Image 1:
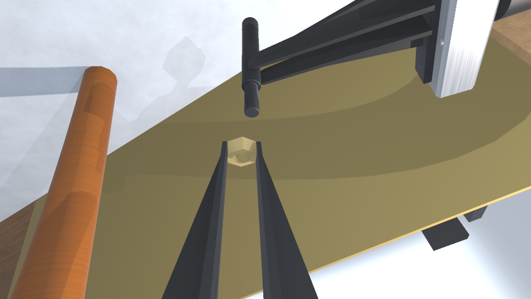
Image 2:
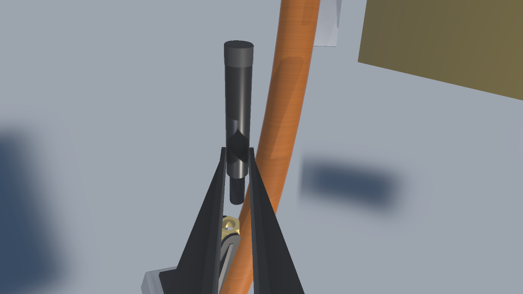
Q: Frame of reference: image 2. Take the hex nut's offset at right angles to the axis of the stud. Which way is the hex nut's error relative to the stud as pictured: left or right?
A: Left

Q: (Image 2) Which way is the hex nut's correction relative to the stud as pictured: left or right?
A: Right

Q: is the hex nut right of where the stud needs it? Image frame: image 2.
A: no

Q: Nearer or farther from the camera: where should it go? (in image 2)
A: nearer

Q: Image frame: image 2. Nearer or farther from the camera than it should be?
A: farther

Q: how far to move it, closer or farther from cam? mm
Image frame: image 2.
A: closer, 4.4 mm
